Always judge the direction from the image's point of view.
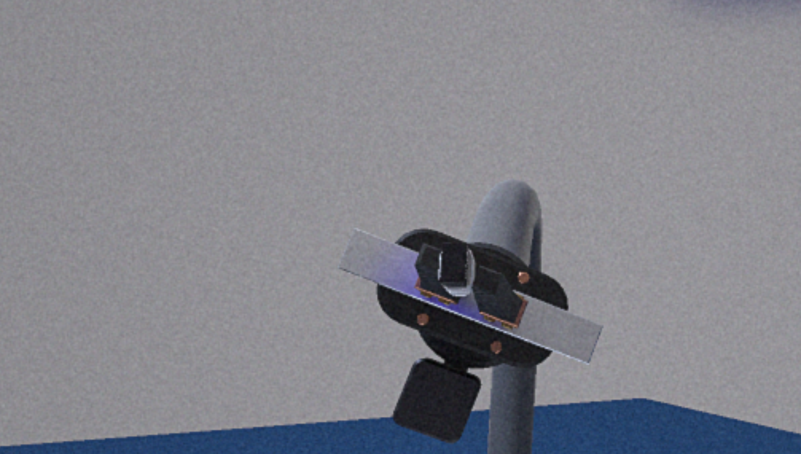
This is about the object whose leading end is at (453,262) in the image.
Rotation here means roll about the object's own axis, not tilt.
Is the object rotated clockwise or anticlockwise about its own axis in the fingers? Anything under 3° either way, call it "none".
anticlockwise

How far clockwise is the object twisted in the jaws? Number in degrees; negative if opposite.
-18
